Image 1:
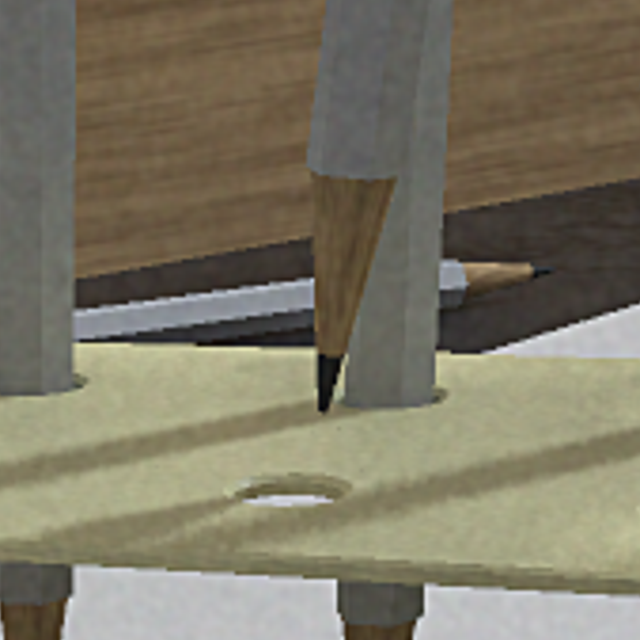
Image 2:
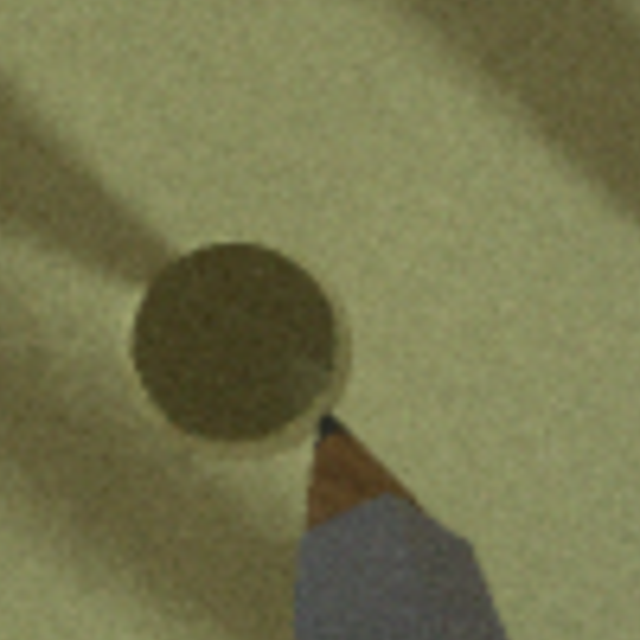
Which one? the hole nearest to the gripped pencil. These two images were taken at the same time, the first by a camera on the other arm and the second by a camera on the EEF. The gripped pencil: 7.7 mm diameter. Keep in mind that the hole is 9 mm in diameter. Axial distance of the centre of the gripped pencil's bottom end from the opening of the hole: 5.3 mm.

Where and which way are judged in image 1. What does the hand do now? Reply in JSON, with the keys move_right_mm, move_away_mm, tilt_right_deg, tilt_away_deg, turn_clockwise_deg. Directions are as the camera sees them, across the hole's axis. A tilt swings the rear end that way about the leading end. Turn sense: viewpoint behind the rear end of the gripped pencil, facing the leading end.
{"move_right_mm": -2.5, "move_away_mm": -3.1, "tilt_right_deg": -6, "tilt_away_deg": 0, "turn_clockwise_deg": 0}
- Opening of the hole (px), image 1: [288, 489]
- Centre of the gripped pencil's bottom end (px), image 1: [322, 411]
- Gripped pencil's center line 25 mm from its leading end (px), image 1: [367, 77]
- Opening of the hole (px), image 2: [236, 348]
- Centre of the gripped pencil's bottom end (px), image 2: [327, 421]
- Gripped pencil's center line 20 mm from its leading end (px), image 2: [387, 602]
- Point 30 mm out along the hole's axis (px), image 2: [296, 544]
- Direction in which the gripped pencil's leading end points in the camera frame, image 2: [-0.21, -0.52, 0.83]
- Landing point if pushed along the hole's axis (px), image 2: [316, 390]
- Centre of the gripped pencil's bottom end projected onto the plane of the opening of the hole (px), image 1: [320, 478]
